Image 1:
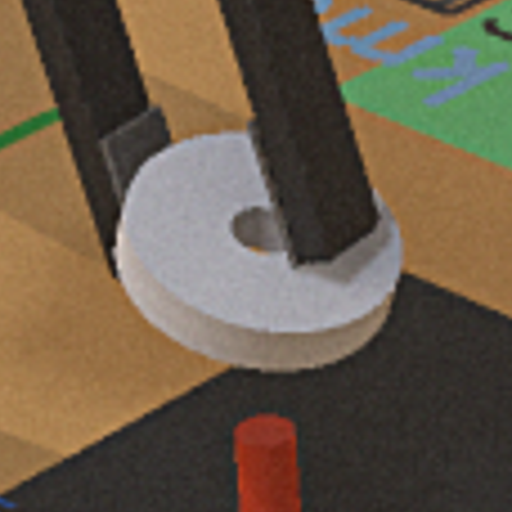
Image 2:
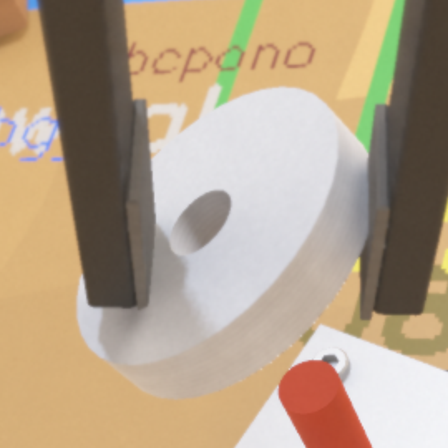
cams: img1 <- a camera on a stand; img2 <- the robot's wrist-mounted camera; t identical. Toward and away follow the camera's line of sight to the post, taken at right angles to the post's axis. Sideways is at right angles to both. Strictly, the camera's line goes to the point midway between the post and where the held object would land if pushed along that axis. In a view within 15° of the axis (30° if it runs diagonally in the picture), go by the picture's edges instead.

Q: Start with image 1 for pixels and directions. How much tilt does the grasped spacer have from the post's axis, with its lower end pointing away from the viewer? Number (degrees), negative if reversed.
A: 16
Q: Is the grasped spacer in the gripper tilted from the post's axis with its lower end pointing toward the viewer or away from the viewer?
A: away
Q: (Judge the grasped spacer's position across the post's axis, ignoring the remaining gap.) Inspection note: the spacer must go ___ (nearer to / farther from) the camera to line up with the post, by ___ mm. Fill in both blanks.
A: Farther from, 0.7 mm
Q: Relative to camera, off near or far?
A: Near
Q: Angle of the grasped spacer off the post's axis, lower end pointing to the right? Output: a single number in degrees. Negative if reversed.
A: -14
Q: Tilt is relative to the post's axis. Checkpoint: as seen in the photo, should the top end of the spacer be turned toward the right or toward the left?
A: left
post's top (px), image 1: (264, 431)
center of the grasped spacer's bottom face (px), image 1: (253, 271)
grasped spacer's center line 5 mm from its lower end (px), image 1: (263, 234)
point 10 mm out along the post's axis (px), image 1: (258, 344)
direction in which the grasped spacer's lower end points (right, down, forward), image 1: [-0.25, 0.66, 0.71]
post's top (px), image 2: (308, 386)
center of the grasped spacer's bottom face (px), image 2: (241, 261)
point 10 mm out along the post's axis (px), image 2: (277, 325)
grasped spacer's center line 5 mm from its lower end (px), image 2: (204, 226)
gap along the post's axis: 18.8 mm
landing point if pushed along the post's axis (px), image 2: (303, 382)
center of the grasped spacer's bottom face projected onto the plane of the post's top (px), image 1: (266, 434)
